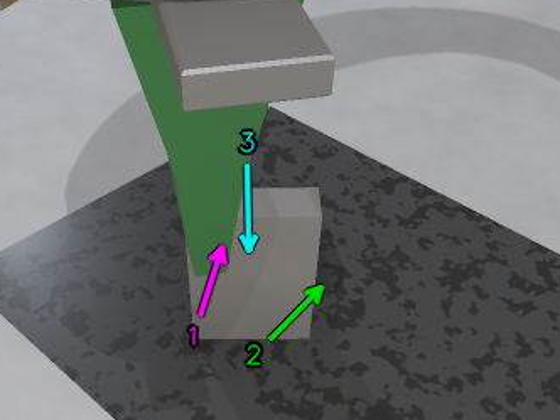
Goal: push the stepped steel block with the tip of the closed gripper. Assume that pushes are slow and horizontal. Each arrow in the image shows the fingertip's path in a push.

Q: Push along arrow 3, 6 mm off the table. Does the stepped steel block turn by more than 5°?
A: No.
